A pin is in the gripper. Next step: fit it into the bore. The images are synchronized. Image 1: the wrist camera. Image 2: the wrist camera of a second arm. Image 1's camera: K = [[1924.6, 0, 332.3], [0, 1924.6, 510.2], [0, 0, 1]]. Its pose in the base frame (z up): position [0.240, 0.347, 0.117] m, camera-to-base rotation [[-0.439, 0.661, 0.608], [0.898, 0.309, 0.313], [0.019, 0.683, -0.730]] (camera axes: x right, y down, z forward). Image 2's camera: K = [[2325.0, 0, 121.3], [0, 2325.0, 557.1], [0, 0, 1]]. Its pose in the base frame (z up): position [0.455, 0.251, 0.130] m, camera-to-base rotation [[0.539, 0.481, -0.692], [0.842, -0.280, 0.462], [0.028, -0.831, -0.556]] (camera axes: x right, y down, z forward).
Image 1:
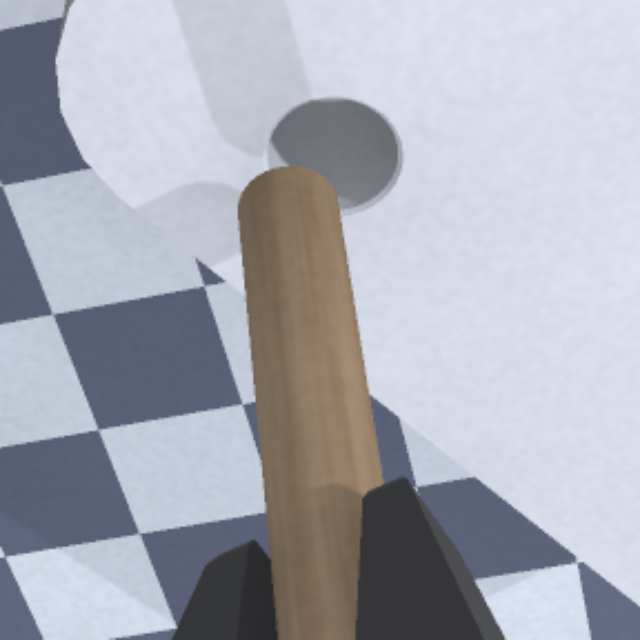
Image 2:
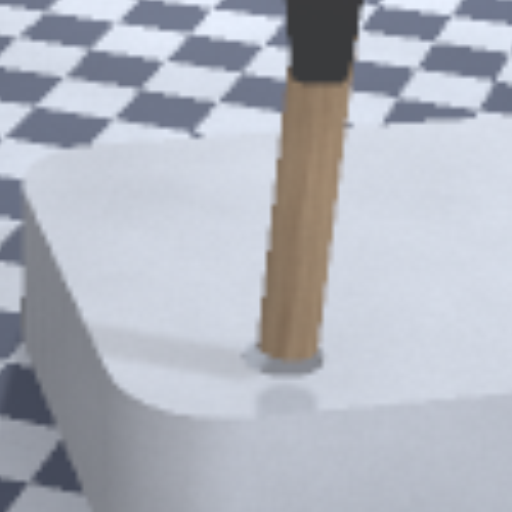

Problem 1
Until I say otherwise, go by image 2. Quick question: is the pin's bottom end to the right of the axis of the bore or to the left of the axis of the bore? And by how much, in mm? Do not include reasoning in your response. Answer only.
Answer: right, 0.3 mm

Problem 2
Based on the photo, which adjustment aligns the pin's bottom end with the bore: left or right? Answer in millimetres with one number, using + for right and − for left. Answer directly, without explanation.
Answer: -0.3

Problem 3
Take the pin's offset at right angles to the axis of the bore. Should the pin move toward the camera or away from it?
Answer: away

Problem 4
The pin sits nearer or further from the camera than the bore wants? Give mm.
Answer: Nearer, 3.1 mm.

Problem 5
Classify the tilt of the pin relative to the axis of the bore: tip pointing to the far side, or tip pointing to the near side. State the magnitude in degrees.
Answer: near side, 4°

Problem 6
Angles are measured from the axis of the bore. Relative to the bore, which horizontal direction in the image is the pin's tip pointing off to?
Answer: Left

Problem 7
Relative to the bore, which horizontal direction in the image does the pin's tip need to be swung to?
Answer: Right

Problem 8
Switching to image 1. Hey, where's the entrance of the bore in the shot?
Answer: x=332, y=158

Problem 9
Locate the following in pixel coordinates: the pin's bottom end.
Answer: x=288, y=208

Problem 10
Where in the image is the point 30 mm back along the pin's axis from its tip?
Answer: x=334, y=572

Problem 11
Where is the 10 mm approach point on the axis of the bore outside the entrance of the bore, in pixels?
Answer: x=336, y=257

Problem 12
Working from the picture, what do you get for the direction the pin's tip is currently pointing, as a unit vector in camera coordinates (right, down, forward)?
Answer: [-0.09, -0.69, 0.72]

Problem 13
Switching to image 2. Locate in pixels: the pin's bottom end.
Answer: x=287, y=347

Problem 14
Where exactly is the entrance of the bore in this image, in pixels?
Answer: x=283, y=356

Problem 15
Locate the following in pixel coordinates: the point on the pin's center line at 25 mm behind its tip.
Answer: x=316, y=100

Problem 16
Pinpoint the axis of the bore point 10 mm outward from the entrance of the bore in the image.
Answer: x=290, y=265

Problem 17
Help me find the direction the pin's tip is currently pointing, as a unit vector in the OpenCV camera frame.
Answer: [-0.07, 0.86, 0.51]

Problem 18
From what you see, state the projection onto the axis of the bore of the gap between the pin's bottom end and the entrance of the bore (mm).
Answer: 2.7 mm

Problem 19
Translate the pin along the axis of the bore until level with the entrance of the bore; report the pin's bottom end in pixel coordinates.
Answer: x=285, y=372

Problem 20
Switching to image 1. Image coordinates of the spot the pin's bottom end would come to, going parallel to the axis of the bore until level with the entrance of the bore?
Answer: x=288, y=182
